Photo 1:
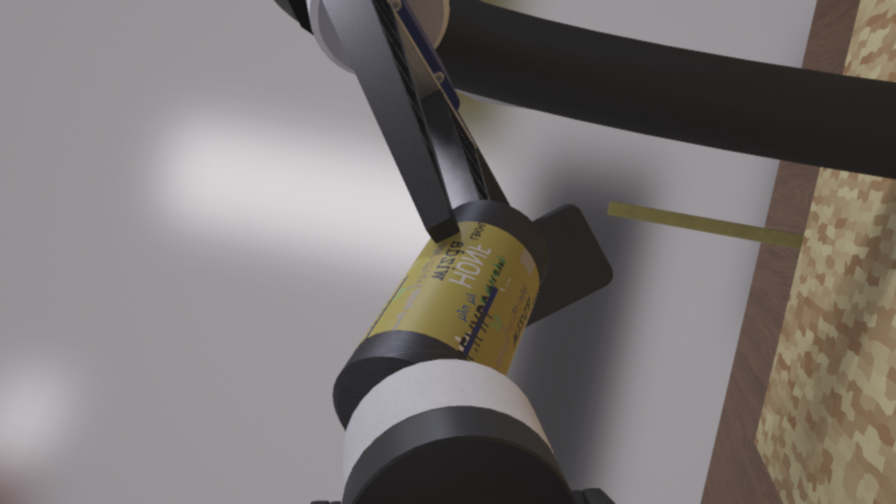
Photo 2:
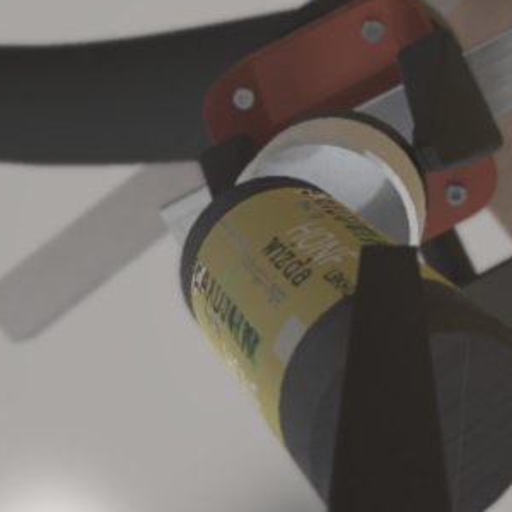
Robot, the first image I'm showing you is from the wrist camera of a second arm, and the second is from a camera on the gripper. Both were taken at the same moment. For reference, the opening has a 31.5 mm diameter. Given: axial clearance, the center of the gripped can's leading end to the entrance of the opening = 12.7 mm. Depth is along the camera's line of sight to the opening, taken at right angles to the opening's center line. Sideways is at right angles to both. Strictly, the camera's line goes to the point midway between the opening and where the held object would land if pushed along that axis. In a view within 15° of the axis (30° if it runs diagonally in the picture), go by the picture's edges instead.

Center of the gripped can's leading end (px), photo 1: [400, 425]
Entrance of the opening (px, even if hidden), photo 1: [442, 449]
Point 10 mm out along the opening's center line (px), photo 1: [436, 419]
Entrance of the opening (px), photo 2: [321, 232]
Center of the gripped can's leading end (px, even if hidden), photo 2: [266, 261]
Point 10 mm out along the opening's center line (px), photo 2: [311, 250]
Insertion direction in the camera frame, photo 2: [0.11, -0.34, 0.93]
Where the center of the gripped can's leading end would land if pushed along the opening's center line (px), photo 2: [281, 237]
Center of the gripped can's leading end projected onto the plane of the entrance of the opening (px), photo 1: [404, 464]
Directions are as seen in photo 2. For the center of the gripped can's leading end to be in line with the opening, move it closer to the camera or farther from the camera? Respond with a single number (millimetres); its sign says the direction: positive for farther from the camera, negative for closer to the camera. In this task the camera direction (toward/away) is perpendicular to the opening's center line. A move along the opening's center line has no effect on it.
-4.6
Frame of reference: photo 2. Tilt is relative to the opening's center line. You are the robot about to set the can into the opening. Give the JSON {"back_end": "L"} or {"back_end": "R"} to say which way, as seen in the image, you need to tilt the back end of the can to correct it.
{"back_end": "L"}
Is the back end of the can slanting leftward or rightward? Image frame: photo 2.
It slants rightward.
